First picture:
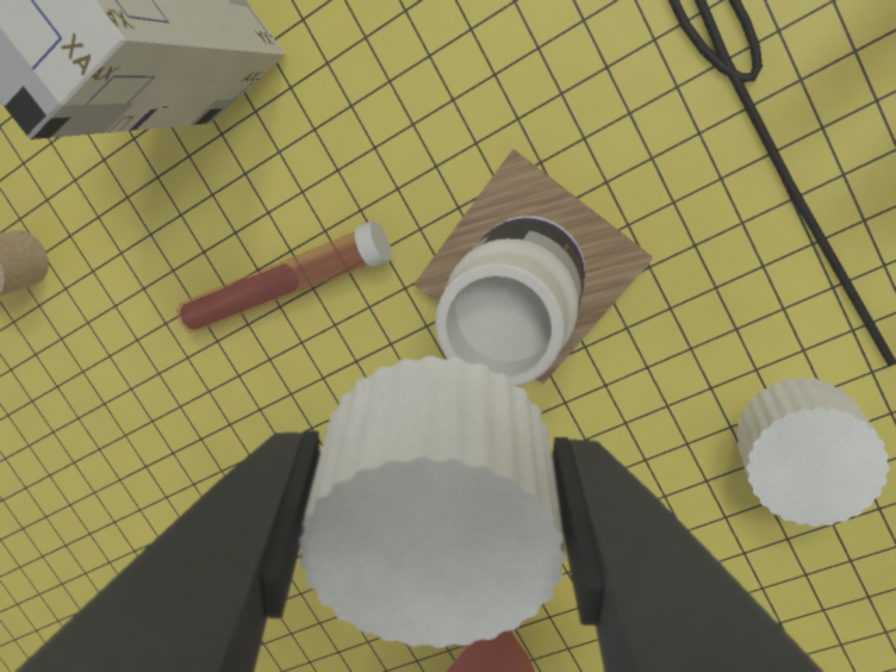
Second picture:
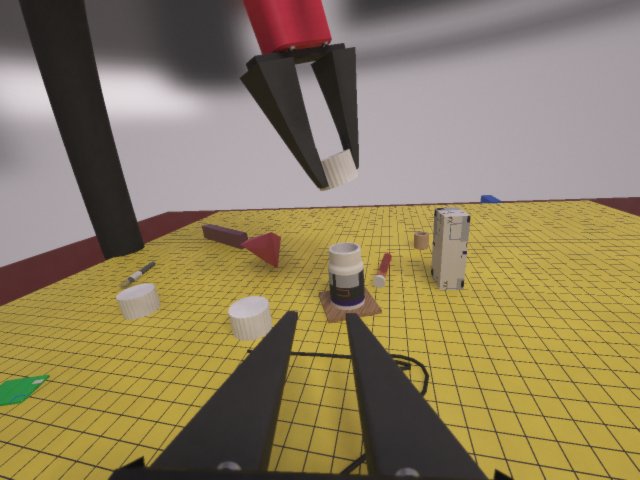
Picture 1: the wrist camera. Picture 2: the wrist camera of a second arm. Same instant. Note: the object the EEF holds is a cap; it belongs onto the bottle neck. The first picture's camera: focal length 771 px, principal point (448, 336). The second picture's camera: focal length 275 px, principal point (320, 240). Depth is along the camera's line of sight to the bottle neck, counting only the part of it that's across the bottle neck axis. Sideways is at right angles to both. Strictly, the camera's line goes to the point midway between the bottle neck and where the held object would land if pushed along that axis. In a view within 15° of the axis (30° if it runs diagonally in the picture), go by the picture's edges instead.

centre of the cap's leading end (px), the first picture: (437, 450)
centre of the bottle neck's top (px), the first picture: (498, 327)
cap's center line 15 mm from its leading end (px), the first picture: (433, 517)
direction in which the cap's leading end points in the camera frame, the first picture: [0.02, -0.51, 0.86]
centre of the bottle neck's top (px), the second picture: (344, 247)
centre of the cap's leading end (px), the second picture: (338, 182)
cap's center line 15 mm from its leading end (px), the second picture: (332, 166)
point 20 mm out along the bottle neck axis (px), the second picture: (343, 227)
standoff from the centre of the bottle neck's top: 60.3 mm
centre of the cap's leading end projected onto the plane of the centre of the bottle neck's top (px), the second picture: (342, 247)
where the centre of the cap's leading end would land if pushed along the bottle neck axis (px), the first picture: (497, 336)
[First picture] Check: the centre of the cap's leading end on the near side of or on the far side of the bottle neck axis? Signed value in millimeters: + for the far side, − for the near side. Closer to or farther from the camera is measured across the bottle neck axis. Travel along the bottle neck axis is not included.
2.0
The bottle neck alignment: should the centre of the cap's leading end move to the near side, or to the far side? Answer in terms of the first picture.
near side
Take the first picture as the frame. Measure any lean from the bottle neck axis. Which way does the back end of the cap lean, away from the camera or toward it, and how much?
Away from the camera, 7 degrees.
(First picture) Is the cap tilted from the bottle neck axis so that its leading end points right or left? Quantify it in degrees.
15 deg left
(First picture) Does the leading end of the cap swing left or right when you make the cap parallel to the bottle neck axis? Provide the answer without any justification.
right
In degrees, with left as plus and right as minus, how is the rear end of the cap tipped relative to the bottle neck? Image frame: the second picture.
+17°
